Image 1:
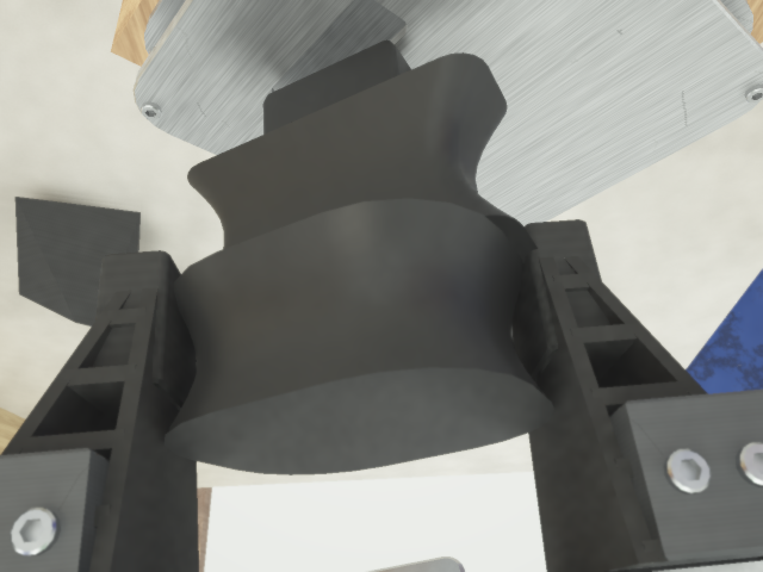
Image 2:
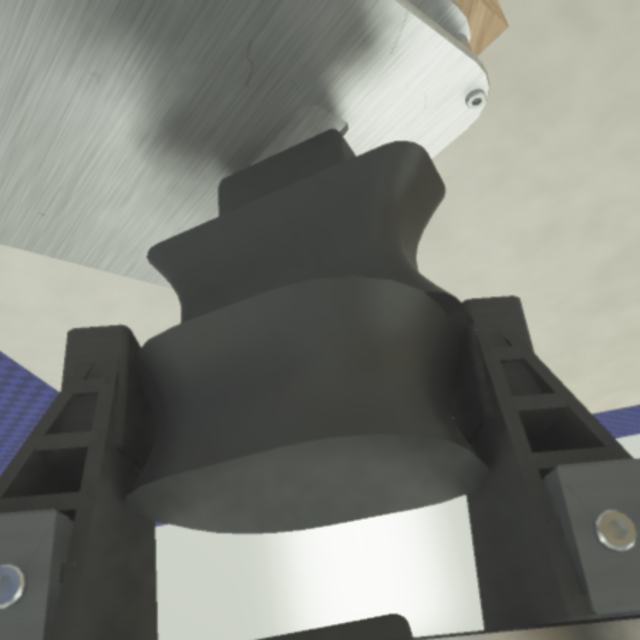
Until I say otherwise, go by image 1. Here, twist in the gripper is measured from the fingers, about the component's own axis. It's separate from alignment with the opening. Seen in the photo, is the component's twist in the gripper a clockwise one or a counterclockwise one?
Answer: It's a counterclockwise twist.
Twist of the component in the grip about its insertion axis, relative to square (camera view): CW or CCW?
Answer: CCW
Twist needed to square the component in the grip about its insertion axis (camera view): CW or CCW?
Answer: CW
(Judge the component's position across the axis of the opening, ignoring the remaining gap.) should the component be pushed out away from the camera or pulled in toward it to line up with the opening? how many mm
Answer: pulled in toward the camera, 2.0 mm
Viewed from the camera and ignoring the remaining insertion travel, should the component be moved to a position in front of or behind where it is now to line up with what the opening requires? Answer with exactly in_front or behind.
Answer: in_front
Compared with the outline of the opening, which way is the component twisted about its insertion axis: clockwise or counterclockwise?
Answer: It's twisted clockwise.
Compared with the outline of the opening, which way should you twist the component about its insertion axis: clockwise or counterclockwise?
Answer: Twist it counterclockwise.
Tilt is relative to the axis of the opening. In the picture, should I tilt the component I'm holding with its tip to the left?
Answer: No
